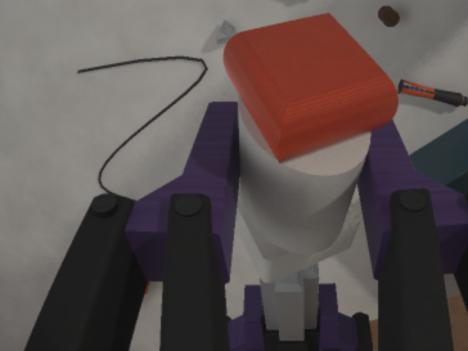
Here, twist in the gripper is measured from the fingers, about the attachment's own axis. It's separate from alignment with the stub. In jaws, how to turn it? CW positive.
+26°
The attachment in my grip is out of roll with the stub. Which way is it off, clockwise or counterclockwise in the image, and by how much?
Counterclockwise, by 26°.
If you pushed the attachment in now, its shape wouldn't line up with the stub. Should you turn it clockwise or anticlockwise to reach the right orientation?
Turn it clockwise.
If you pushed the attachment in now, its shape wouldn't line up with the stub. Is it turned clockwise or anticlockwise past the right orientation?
It's turned anticlockwise past it.
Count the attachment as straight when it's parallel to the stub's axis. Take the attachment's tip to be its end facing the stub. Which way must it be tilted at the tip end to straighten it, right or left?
right
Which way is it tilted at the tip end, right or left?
left
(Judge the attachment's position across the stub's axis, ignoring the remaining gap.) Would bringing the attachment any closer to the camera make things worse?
Yes
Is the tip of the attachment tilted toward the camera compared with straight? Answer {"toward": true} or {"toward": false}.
{"toward": false}
